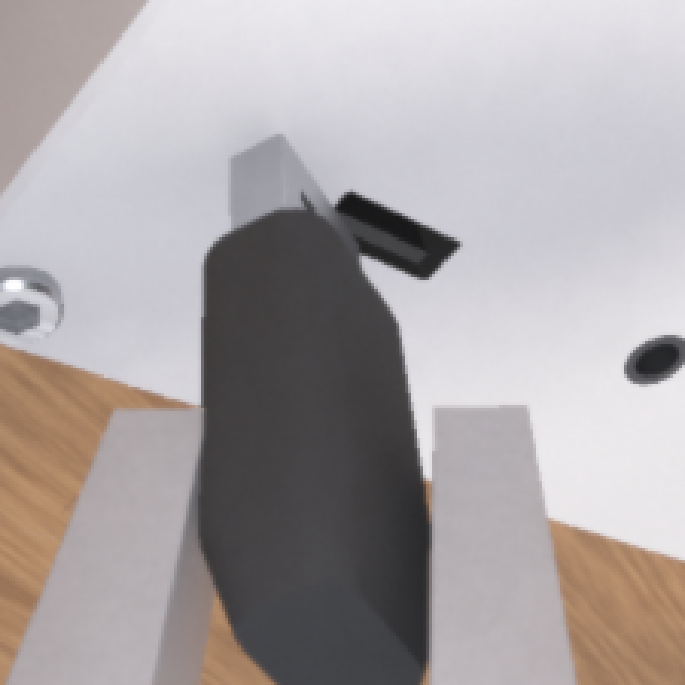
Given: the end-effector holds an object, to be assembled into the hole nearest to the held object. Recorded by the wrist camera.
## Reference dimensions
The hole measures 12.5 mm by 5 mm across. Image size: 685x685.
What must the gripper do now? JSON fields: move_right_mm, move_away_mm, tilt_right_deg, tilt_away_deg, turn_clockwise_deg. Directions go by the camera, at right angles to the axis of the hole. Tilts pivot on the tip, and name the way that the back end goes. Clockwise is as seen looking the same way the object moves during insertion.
{"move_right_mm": 6.0, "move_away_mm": 8.1, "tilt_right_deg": 6, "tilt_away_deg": 11, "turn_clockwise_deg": -24}
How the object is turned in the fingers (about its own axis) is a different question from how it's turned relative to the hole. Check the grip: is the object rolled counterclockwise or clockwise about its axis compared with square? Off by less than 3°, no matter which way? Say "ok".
Counterclockwise
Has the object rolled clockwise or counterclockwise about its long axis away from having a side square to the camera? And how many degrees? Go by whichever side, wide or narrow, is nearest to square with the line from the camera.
Counterclockwise, 26°
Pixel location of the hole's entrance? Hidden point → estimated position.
(388, 237)
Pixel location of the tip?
(296, 202)
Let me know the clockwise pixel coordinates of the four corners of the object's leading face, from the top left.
(228, 157), (281, 130), (360, 245), (310, 270)
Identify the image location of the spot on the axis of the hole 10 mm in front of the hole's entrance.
(420, 324)
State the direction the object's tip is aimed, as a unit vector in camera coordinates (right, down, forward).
[-0.15, -0.59, 0.79]
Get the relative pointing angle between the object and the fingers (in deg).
8°
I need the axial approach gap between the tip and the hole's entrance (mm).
1 mm
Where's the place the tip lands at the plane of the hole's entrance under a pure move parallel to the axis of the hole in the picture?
(292, 191)
